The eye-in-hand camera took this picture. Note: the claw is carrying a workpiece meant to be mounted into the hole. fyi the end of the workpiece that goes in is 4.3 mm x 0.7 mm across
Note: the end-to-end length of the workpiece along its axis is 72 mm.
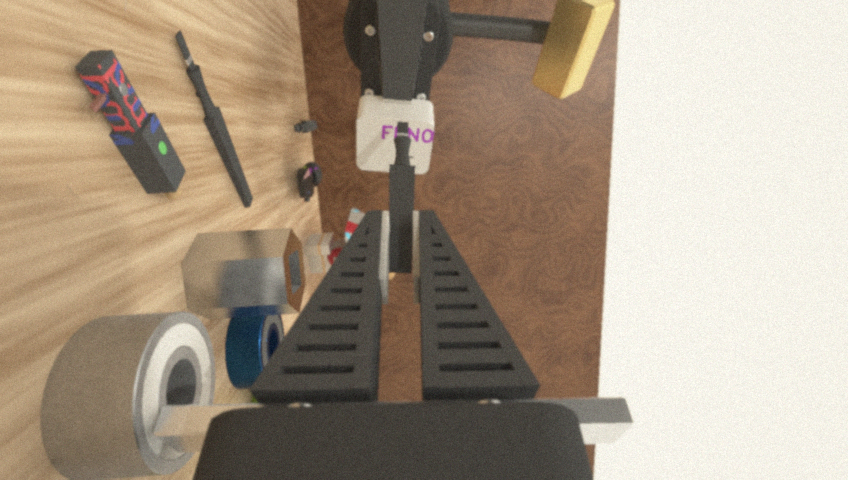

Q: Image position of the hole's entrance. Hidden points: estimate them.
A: [407, 157]
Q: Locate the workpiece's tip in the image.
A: [402, 122]
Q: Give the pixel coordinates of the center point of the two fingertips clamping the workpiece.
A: [401, 224]
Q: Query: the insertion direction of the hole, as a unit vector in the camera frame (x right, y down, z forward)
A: [-0.02, -0.74, 0.67]
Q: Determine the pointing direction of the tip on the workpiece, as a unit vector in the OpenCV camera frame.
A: [-0.02, -0.74, 0.67]
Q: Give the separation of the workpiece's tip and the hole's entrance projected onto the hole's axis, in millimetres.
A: 6.3
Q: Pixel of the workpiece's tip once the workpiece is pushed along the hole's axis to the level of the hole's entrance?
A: [403, 113]
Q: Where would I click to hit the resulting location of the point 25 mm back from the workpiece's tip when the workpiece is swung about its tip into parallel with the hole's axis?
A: [402, 163]
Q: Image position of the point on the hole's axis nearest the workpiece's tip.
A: [407, 166]
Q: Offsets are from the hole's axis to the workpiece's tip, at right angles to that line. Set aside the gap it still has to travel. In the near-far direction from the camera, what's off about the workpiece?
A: It's too near the camera.
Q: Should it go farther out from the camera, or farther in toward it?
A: Farther out from the camera, 21.2 mm.
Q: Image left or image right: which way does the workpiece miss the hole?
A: Image left
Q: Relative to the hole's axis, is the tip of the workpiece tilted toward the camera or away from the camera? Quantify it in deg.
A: 0.0°
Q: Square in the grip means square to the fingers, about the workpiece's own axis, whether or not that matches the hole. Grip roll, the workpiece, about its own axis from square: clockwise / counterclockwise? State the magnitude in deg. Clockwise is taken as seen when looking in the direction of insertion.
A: Hard to tell from this view: somewhere between 10.0° clockwise and 19.0° counterclockwise. A closer look or another angle would help.
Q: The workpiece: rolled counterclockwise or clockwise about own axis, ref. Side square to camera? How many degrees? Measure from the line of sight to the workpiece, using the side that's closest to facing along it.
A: Hard to tell from this view: somewhere between 16.0° clockwise and 14.0° counterclockwise. A closer look or another angle would help.
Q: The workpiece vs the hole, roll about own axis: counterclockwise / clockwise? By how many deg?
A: Hard to tell from this view: probably between 21.0° clockwise and 8.0° counterclockwise. A closer look or another angle would help.
